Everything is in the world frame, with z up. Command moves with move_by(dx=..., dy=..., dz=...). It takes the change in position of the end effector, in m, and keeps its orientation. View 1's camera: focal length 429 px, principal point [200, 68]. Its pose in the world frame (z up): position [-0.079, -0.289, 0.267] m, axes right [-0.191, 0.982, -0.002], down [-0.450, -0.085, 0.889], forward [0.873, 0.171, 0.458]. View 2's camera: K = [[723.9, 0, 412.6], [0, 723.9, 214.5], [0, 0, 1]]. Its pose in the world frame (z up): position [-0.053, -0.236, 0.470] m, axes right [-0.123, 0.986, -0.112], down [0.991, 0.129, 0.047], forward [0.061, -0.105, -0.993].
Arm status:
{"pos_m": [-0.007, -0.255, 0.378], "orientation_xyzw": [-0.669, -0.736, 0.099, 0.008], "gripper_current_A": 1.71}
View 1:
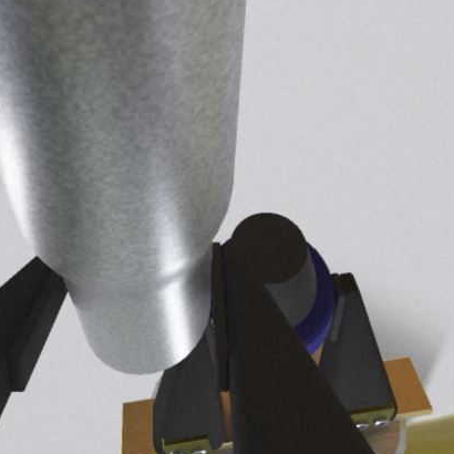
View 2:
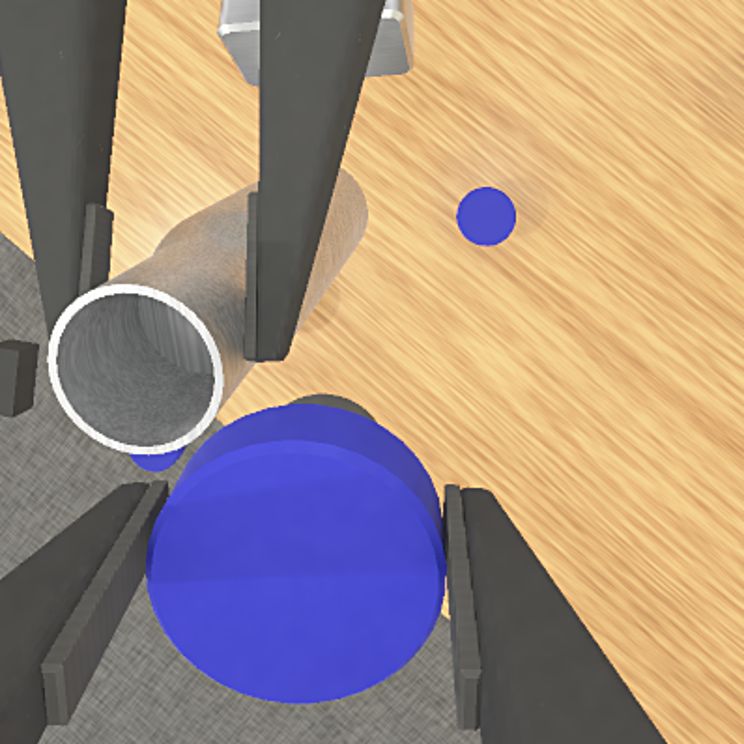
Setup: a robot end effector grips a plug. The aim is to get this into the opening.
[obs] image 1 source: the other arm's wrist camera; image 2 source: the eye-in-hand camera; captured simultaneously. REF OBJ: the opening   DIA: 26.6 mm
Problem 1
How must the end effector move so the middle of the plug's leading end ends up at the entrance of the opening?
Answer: move_by(dx=-0.008, dy=-0.032, dz=0.001)
